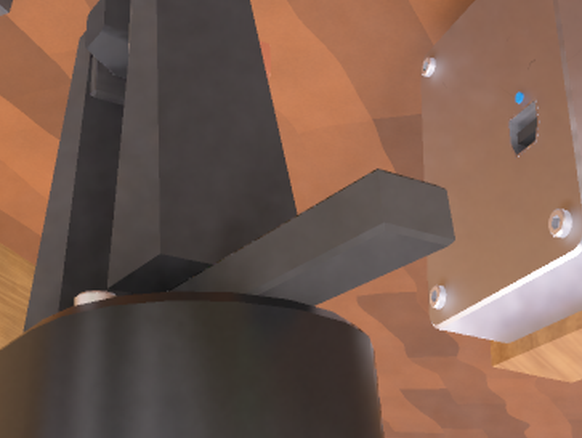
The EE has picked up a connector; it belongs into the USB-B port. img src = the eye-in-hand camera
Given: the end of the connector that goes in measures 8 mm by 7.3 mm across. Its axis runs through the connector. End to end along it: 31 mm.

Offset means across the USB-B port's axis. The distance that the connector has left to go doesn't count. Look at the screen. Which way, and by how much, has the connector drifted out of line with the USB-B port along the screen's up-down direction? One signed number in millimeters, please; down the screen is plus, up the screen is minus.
+1.5 mm

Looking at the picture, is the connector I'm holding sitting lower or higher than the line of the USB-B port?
lower

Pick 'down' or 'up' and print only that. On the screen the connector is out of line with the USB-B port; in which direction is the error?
down

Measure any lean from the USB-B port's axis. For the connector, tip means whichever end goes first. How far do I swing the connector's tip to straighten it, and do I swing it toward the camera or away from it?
16°, toward the camera

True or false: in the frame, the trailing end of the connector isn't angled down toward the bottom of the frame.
True

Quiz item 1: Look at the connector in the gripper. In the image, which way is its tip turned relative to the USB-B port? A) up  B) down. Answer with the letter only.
B

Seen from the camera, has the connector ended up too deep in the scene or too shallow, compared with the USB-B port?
Too deep

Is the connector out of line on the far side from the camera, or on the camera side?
On the far side from the camera, 2.2 mm.

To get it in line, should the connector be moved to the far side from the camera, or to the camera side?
To the camera side, 2.2 mm.
